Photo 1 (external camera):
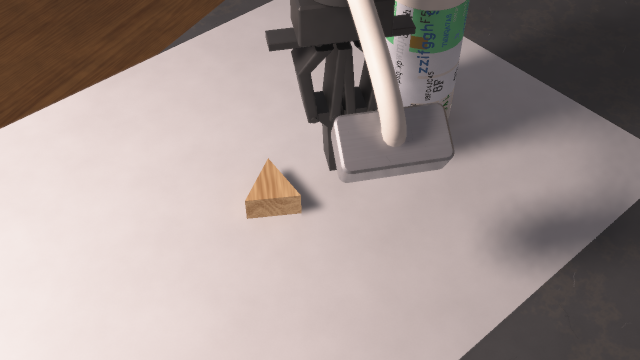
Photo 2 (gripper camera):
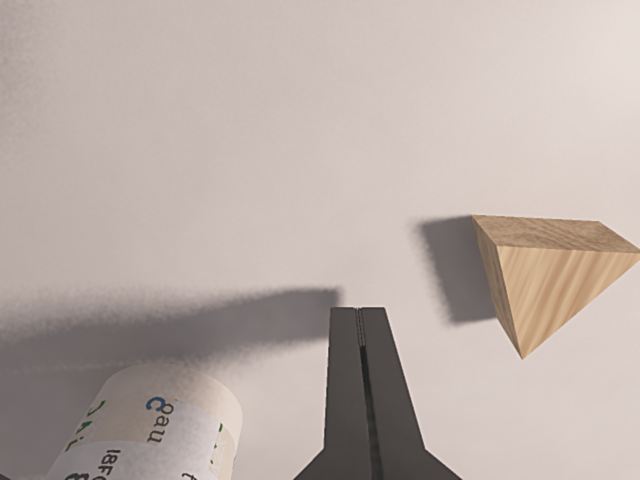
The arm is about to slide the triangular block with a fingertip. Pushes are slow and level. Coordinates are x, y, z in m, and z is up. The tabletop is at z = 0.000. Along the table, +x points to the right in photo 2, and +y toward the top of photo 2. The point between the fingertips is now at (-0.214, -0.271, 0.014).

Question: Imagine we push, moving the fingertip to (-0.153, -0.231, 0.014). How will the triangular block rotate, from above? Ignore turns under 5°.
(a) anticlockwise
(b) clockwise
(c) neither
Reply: b
